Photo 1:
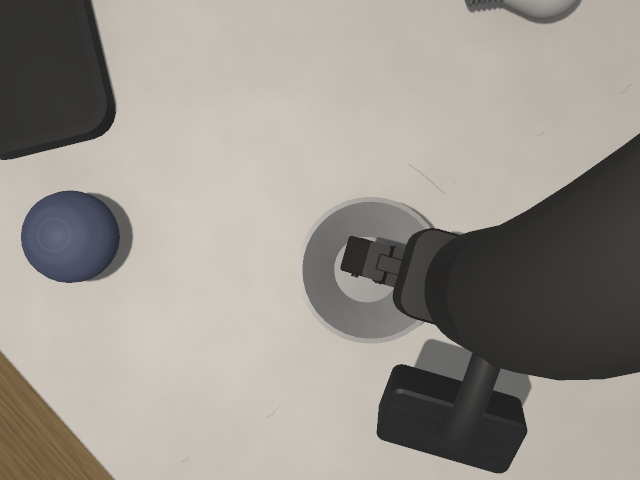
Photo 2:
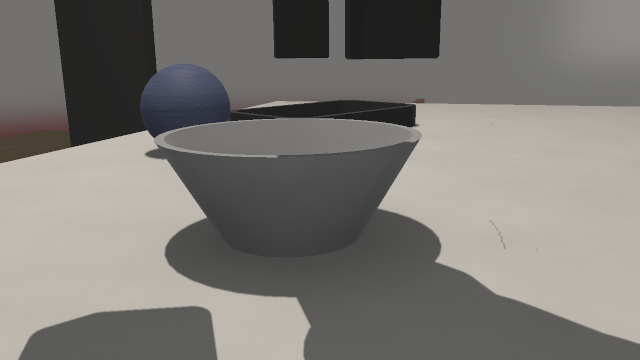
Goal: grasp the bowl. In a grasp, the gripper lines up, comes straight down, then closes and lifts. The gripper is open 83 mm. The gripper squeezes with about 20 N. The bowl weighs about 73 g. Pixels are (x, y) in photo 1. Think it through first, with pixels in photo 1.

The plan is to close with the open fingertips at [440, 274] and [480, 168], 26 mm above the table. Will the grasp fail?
Way in: a finger hits the bowl at [441, 283].
Answer: Yes
